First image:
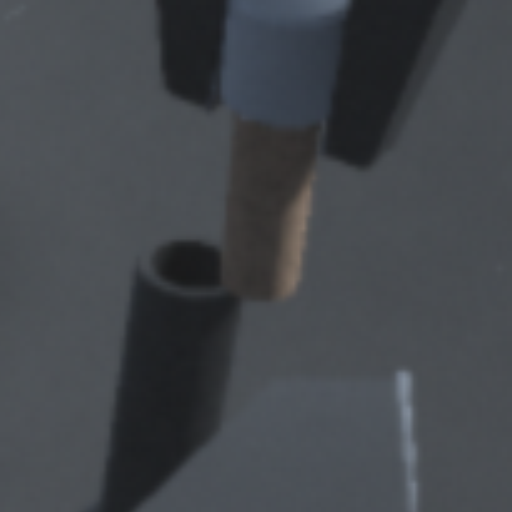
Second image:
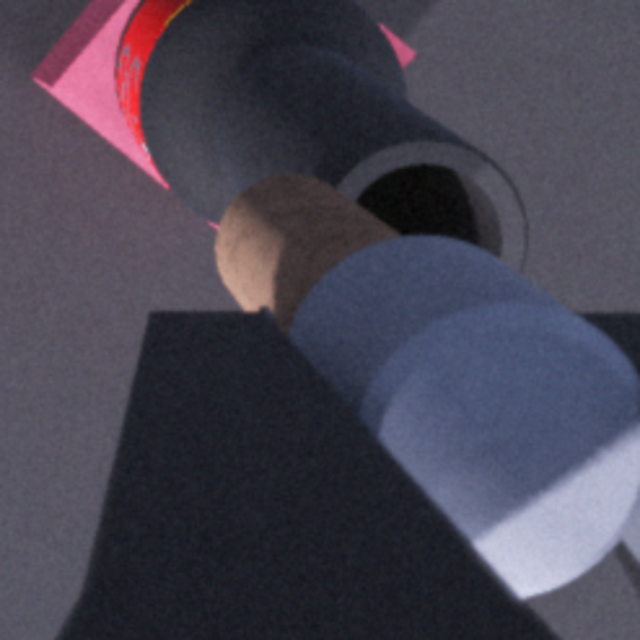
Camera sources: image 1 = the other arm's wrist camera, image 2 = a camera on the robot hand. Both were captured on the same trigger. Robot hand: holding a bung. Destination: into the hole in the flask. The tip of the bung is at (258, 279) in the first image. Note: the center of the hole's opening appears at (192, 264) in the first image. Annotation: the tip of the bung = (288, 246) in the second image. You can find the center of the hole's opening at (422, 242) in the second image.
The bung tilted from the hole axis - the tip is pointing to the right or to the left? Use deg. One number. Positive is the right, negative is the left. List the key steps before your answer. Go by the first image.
Tip at (258, 279)
30 mm back along its center line: (280, 93)
If it were straight, that would be at (291, 97)
The difference has a component of 11.1 px to the left
At about 7.45 px/mm, that's 11.1 / 7.45 = 1.5 mm
Its rear end leans asin(1.5 / 30) = 3° that way, so its tip points to the right
So: 3

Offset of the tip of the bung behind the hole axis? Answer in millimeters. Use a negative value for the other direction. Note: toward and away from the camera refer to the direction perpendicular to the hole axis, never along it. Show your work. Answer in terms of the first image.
The first image: tip at (258, 279), hole at (192, 264)
The second image: tip at (288, 246), hole at (422, 242)
Let g be the gap along the axis, d the offset away from the first image's camera, and s the offset to the right in the first image
s ≈ 9.6 mm
In the first image it looks -0.6 mm out along the axis: 0.82 g + 0.57 d - 0.01 s = -0.6
In the second image it looks -6.6 mm out along the axis: 0.34 g + 0.84 d - 0.41 s = -6.6
Solving: g = 2.2 mm, d = -4.1 mm
So: -4.1

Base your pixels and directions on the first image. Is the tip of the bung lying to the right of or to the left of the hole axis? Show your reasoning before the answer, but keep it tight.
Tip at (258, 279), hole at (192, 264)
Gap along the axis ≈ 2.3 mm
Pushed straight in, it lands at (256, 292)
Its miss has a component of 67.7 px to the right
Scale that way ≈ 7.07 px/mm
Offset = 67.7 / 7.07 = 9.6 mm
So: right

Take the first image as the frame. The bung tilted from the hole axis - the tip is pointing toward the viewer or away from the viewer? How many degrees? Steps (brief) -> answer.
If it were straight, the bung would be seen about 55° from end-on
It's seen about 56° from end-on
Its rear end leans 56 - 55 = 1° away from the viewer, so its tip points toward the viewer
So: toward, 1 degree
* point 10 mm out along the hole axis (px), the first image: (201, 206)
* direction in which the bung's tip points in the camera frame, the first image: [-0.11, 0.88, 0.46]
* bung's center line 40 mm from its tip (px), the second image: (475, 425)
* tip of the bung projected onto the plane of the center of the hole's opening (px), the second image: (282, 238)
